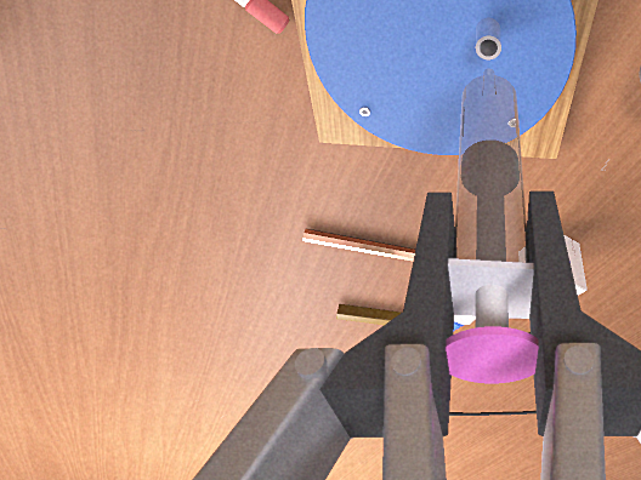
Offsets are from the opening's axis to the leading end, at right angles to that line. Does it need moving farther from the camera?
No.
